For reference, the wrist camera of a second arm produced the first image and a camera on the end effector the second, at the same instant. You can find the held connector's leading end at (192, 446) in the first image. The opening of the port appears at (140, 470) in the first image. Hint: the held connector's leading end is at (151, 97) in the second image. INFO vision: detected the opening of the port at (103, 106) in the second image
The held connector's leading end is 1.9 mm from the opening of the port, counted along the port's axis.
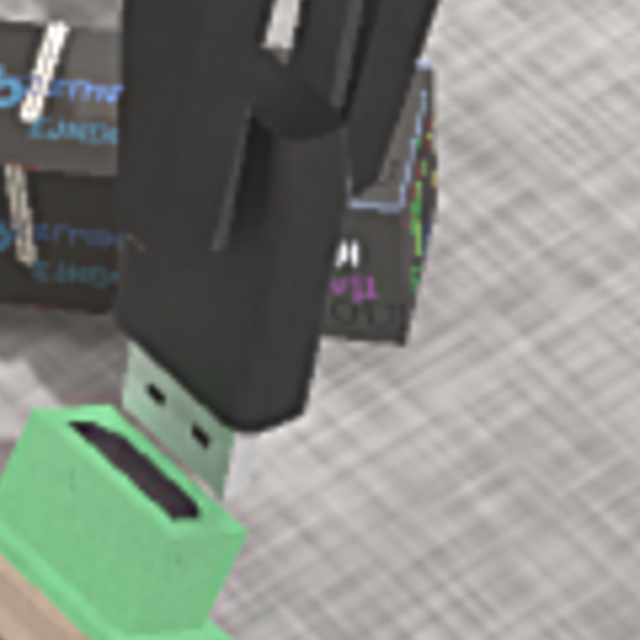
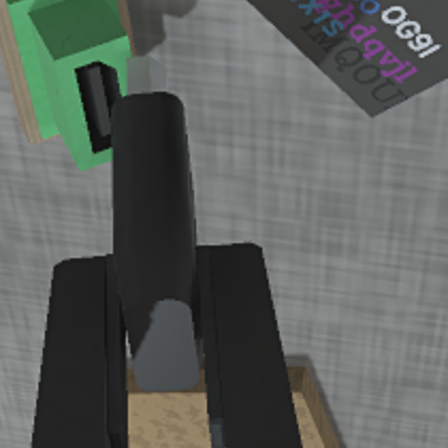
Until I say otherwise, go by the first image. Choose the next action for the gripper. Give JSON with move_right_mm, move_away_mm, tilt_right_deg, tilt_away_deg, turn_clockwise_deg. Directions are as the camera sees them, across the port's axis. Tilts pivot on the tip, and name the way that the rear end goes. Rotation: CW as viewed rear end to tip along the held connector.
{"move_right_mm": -3.1, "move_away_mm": -4.8, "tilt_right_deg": 11, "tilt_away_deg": 17, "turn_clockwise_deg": -1}

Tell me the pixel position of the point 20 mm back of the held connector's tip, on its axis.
(226, 259)

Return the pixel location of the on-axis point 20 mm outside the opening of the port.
(234, 267)

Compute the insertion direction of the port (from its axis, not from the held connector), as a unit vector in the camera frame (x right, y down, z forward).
[-0.42, 0.81, 0.40]

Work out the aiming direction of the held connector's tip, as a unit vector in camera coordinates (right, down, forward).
[-0.19, 0.73, 0.65]

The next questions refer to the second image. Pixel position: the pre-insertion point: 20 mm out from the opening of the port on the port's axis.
(164, 213)

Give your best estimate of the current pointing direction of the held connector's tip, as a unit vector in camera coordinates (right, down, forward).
[-0.07, -0.75, 0.66]

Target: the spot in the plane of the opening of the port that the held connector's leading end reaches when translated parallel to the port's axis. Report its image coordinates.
(145, 88)

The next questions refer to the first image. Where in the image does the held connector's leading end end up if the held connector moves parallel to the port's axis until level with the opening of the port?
(183, 464)
